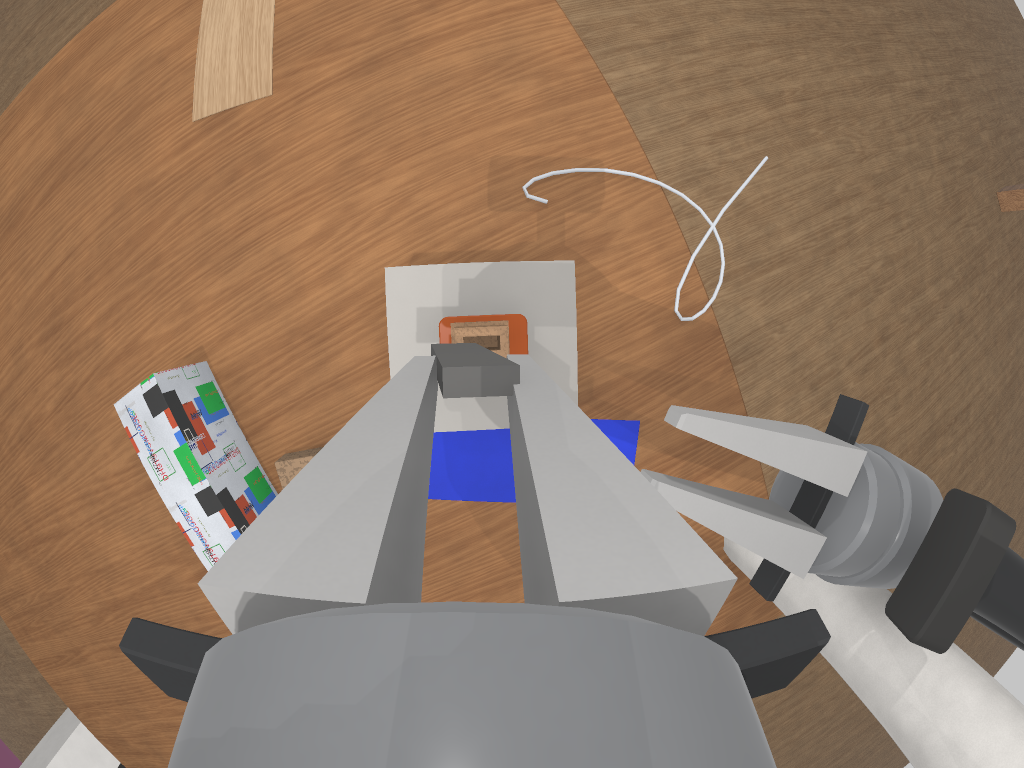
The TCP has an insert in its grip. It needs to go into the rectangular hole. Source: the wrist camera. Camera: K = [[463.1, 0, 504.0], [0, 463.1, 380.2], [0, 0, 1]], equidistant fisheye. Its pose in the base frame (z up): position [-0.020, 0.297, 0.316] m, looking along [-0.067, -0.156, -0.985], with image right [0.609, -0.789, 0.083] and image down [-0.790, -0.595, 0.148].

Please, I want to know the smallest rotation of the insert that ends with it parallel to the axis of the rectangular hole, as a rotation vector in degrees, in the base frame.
[-5, -4, 0]

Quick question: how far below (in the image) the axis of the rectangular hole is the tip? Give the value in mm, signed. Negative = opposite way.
0.5

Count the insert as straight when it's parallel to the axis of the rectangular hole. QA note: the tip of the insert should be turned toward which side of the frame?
Right

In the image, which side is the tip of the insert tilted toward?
Left

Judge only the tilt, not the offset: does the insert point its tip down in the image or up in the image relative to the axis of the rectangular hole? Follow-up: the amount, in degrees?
Down, 0.2°

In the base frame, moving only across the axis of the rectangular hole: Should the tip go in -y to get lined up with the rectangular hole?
Yes

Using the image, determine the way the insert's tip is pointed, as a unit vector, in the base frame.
[-0.07, 0.08, -0.99]

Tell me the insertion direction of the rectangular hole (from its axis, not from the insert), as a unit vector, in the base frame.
[0.00, 0.00, -1.00]

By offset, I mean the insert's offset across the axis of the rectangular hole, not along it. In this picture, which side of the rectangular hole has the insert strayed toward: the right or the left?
It has strayed toward the left.

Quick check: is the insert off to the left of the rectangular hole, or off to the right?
It's off to the left.

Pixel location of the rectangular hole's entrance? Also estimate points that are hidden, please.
(481, 343)

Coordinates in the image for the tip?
(453, 352)

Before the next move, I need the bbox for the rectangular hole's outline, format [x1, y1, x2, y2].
[463, 335, 500, 351]

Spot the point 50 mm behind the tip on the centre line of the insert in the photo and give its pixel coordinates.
(467, 367)

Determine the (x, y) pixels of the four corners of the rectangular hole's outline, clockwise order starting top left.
(463, 336), (499, 335), (500, 350), (463, 351)

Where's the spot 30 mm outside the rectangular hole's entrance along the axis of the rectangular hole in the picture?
(484, 348)

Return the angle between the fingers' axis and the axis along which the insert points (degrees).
21.3°

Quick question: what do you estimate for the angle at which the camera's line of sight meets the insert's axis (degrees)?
6.6°

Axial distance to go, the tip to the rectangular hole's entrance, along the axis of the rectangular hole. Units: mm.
Can't tell exactly when looking along the axis: roughly 34 to 56 mm. A look from the side would help.

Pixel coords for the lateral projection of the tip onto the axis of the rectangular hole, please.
(485, 350)

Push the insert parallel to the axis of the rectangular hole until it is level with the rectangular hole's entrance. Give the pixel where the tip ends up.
(455, 344)

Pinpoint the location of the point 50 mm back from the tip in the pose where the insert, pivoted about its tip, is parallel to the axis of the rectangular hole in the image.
(448, 368)
